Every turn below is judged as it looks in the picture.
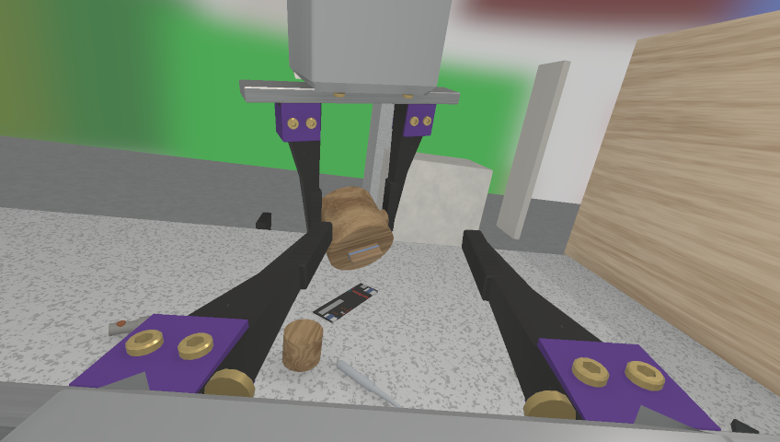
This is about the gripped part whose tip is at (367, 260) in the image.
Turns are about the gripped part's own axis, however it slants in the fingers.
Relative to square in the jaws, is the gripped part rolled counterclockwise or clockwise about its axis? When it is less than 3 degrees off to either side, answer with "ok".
Counterclockwise
